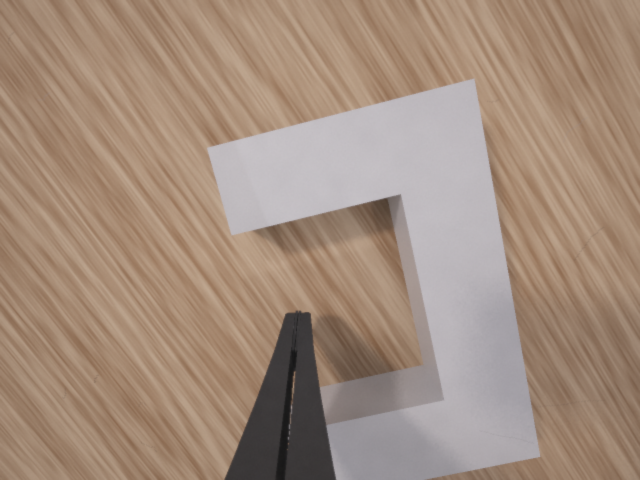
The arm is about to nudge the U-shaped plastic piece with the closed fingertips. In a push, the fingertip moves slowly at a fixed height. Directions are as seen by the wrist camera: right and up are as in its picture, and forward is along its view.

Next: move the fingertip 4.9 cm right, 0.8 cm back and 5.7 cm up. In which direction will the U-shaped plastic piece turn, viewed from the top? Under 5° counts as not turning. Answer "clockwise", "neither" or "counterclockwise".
clockwise
